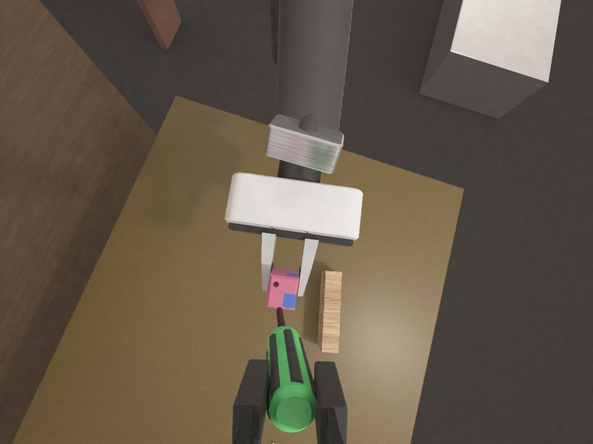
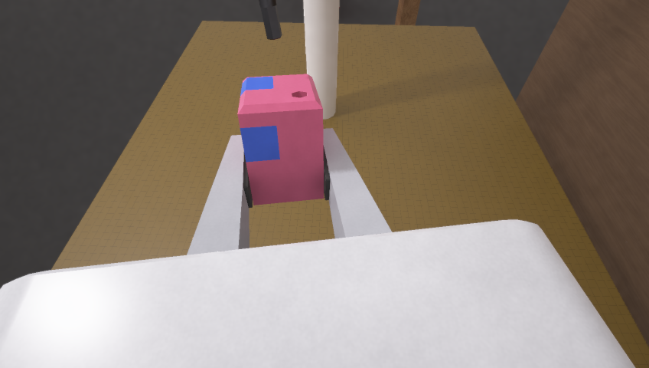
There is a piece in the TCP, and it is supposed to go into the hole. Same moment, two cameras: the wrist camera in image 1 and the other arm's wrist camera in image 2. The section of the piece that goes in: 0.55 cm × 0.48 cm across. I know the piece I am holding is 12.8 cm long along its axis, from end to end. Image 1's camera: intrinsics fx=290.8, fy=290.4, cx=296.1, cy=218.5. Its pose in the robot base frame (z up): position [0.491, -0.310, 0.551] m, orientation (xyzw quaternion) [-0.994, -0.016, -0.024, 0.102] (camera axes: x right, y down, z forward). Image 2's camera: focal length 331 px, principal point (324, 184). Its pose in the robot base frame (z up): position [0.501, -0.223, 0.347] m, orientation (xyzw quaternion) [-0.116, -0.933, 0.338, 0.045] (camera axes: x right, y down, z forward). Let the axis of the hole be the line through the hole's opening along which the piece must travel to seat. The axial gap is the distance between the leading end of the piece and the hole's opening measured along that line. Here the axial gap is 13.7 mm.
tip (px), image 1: (279, 309)
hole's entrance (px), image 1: (276, 284)
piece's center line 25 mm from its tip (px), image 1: (280, 320)
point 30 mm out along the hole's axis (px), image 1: (273, 293)
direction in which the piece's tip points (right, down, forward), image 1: [-0.11, -0.03, 0.99]
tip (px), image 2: (274, 37)
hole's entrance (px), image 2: (299, 94)
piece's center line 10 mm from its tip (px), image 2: (268, 5)
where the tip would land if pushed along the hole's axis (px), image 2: (278, 77)
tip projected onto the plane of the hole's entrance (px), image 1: (280, 304)

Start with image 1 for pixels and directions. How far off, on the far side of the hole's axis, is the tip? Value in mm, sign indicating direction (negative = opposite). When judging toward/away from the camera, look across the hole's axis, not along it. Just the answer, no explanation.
17

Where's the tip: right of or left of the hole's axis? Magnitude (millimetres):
8 mm right

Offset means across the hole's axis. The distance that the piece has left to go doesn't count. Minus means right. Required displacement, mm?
8 mm

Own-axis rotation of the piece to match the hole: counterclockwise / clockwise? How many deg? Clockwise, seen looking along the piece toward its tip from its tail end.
Unclear from this view: somewhere between 19 degrees clockwise and 18 degrees counterclockwise. A closer look or another angle would help.

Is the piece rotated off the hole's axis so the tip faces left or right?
left

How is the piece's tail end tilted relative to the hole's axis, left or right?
right

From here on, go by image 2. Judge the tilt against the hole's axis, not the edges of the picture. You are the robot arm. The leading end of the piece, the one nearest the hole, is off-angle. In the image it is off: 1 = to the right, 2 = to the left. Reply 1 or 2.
1

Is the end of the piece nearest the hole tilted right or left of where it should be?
right
